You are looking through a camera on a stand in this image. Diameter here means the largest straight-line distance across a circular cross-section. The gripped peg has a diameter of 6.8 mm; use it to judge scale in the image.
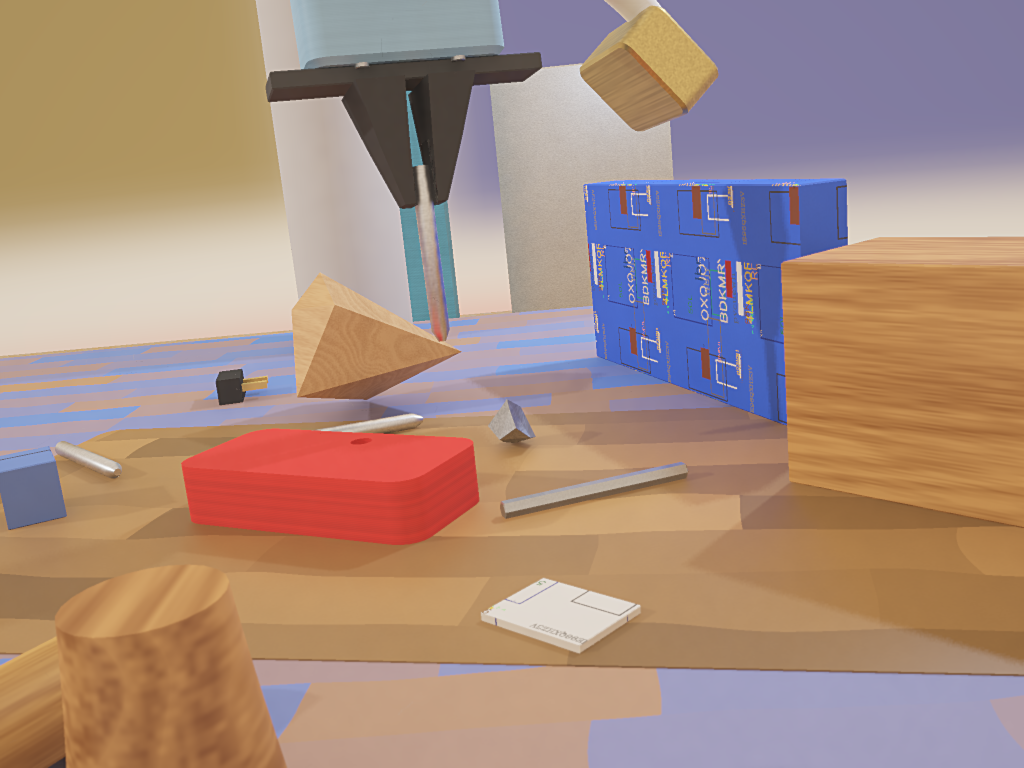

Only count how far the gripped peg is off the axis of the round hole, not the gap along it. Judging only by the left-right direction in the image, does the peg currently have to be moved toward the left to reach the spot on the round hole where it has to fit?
Yes
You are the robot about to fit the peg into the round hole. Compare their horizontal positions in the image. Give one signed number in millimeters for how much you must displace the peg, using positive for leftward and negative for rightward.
+32.8 mm
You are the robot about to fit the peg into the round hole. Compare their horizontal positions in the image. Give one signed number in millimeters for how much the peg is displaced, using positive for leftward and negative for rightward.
-32.8 mm
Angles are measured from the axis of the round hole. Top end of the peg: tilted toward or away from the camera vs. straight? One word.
away
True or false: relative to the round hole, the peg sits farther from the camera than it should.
True
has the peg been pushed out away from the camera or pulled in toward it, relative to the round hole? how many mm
pushed out away from the camera, 21.6 mm
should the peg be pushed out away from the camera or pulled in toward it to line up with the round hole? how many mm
pulled in toward the camera, 21.6 mm
